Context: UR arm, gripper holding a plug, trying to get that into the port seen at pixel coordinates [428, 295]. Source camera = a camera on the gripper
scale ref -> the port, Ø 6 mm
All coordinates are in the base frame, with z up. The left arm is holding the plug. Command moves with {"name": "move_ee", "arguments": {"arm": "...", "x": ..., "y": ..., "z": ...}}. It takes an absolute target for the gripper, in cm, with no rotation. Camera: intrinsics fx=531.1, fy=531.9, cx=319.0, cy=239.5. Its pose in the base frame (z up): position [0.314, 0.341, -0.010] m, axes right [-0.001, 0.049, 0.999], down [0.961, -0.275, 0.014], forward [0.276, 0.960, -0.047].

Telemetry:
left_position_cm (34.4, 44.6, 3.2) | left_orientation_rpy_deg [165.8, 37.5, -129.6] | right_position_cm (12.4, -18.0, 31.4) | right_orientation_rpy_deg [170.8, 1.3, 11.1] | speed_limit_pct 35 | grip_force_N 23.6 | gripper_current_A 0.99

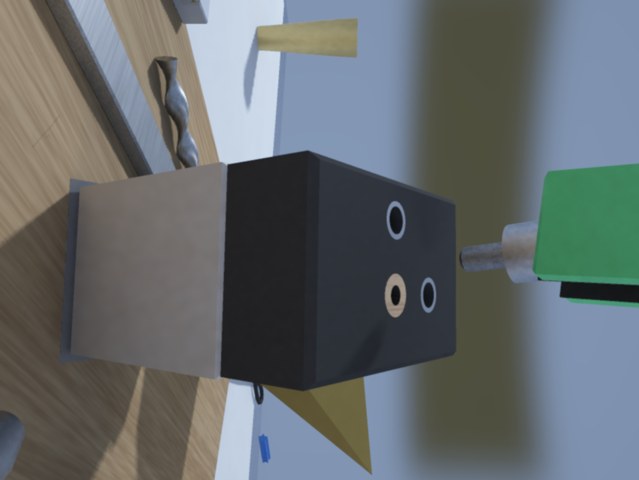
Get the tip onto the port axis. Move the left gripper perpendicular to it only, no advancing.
{"name": "move_ee", "arguments": {"arm": "left", "x": 35.2, "y": 44.4, "z": 3.3}}
